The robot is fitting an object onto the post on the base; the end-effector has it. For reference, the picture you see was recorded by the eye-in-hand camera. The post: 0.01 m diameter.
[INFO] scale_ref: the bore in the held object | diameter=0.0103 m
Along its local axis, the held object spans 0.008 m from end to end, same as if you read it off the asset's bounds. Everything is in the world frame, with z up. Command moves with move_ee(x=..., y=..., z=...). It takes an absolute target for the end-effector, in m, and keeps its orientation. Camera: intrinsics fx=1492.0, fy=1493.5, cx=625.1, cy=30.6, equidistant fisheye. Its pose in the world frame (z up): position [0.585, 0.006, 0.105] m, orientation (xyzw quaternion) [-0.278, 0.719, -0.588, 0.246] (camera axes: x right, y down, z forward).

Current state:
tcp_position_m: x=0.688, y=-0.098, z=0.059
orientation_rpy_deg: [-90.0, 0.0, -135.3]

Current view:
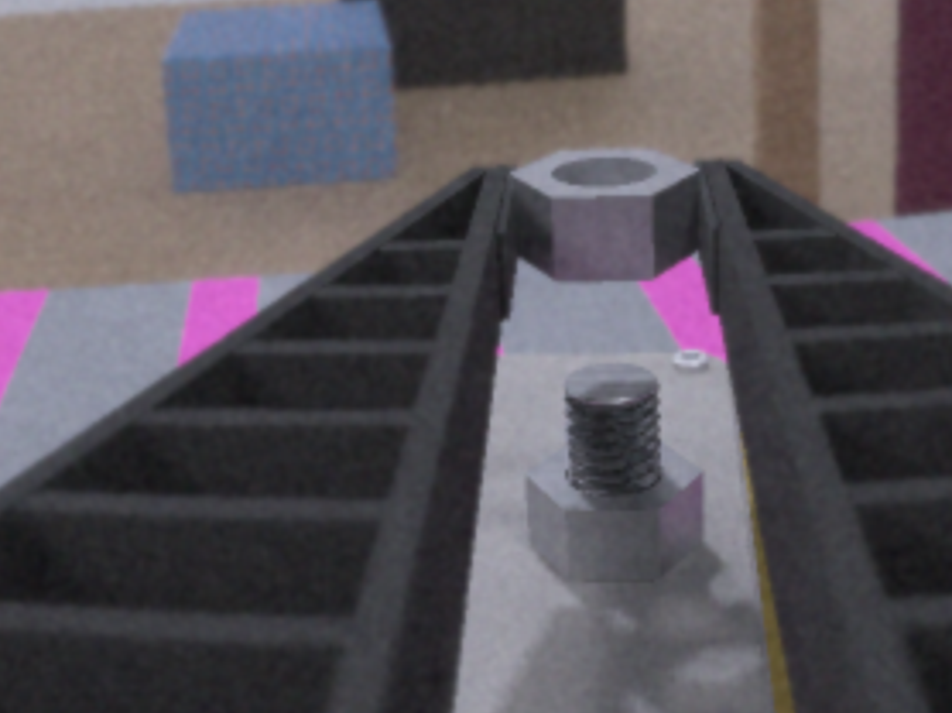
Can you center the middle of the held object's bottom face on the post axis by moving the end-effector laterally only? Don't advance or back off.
move_ee(x=0.688, y=-0.098, z=0.059)
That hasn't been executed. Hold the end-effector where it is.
move_ee(x=0.688, y=-0.098, z=0.059)
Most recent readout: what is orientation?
[-90.0, 0.0, -135.3]
